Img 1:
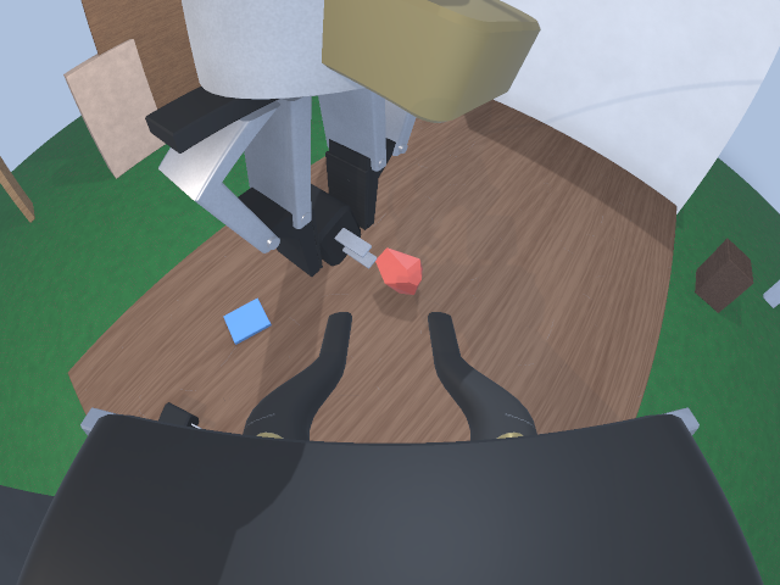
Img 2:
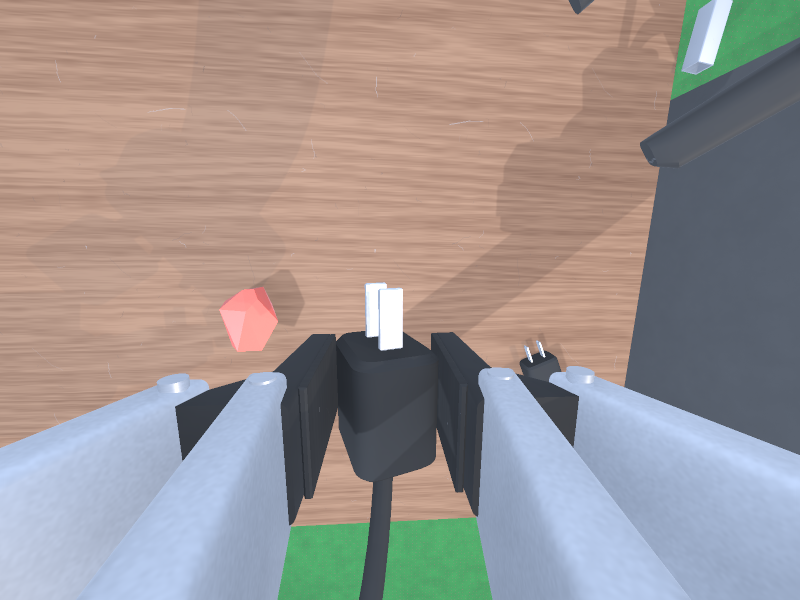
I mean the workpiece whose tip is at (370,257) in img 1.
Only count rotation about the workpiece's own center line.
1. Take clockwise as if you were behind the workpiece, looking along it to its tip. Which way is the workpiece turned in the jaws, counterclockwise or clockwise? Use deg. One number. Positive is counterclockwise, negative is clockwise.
-19.1
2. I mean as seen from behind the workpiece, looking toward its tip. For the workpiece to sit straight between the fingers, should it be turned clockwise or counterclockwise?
Counterclockwise
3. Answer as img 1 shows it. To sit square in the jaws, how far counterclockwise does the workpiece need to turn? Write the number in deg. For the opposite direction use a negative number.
-19.1
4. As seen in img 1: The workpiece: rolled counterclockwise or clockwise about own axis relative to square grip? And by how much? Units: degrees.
Counterclockwise, 19.1 degrees
